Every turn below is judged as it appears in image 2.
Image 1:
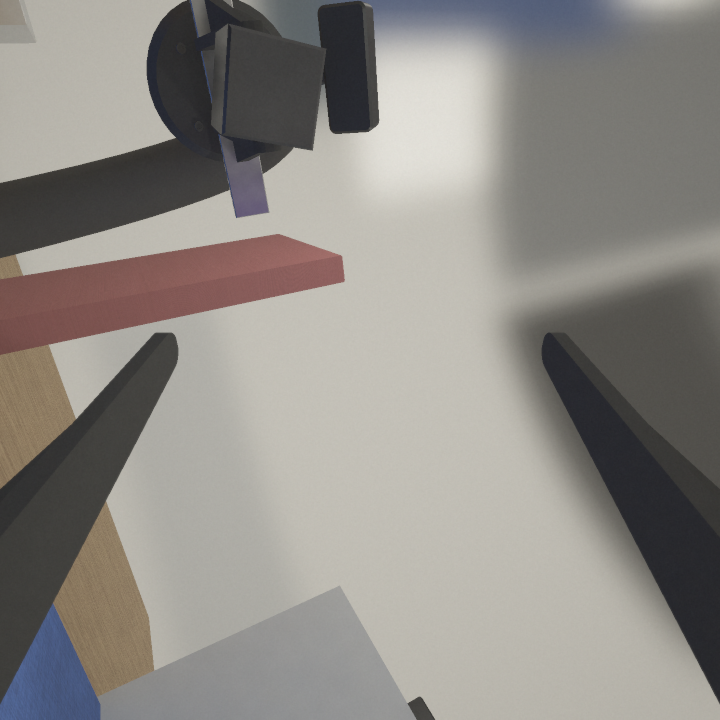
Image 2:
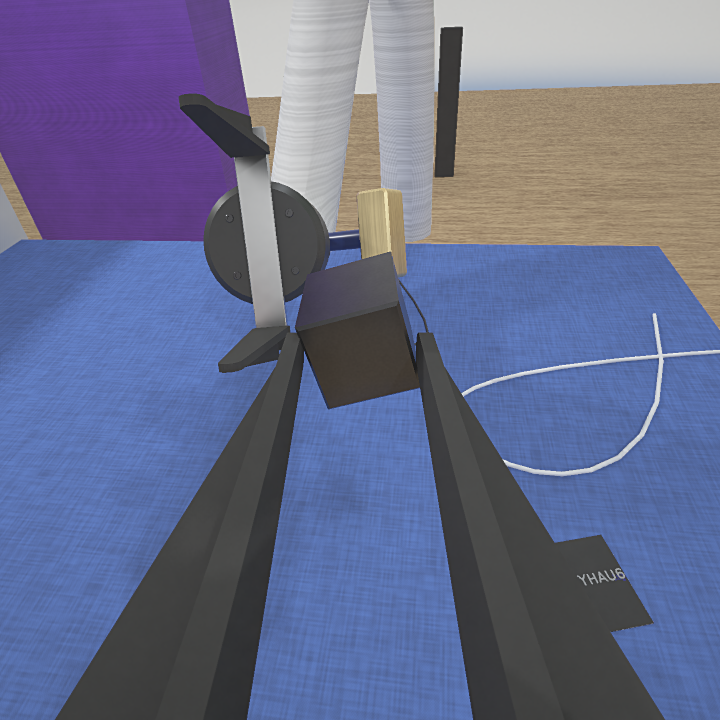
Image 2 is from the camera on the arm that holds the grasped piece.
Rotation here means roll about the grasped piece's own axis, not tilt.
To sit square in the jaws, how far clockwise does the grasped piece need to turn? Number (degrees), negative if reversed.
+16

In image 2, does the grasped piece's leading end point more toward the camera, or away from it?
Away

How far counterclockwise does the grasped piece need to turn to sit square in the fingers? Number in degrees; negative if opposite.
-16
